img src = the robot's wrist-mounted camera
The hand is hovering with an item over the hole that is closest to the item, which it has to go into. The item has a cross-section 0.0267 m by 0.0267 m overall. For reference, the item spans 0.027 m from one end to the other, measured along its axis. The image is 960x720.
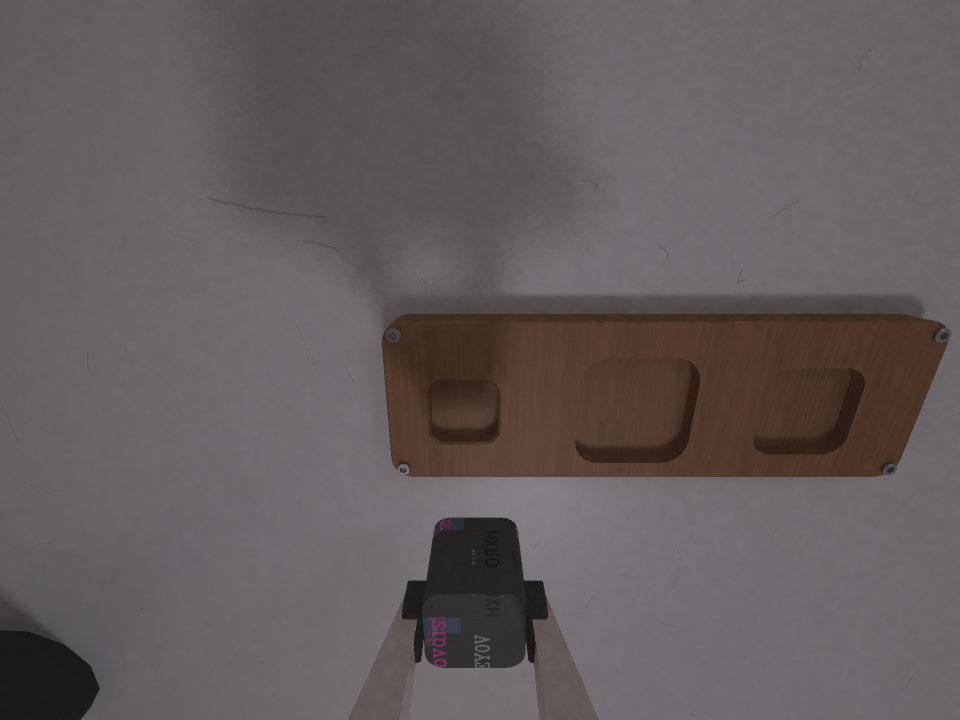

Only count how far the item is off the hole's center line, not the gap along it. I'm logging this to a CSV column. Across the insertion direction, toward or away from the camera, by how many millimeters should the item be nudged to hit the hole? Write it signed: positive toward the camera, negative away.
23.7

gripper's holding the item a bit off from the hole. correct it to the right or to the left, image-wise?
to the left

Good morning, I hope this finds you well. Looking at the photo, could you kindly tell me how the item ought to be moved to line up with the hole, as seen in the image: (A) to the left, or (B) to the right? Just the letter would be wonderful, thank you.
A
